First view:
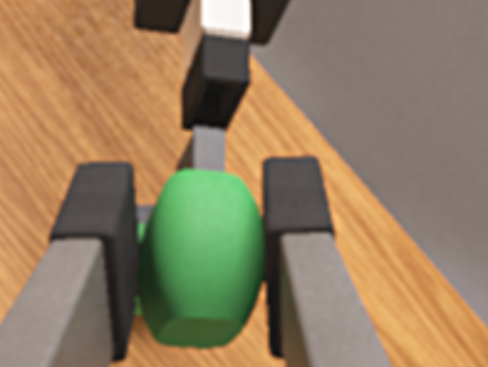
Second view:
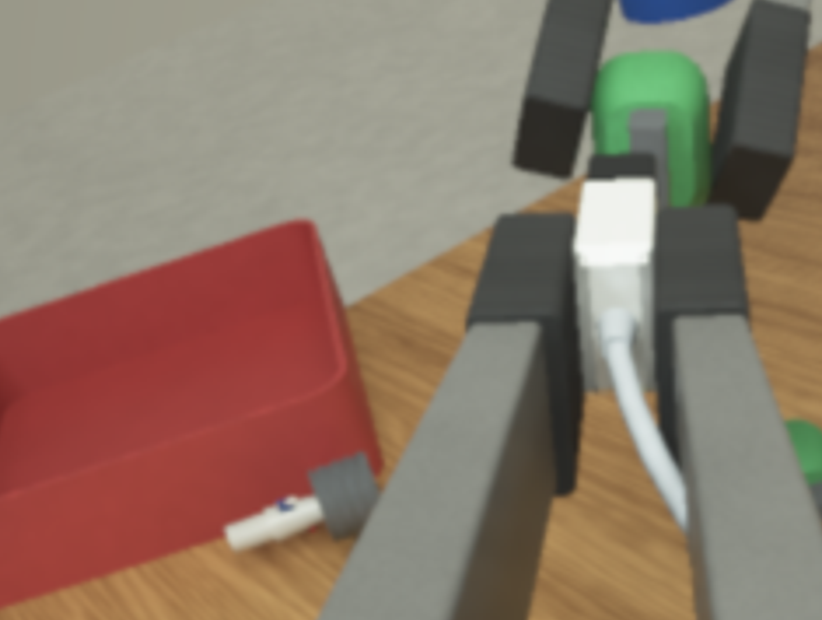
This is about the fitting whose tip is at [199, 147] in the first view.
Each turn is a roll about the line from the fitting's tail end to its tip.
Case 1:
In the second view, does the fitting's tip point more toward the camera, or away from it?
toward

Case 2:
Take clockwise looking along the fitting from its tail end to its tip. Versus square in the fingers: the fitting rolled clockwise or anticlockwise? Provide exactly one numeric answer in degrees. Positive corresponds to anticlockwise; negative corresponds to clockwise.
-16

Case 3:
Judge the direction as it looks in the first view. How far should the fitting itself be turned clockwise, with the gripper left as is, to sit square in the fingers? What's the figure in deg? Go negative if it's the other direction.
-16
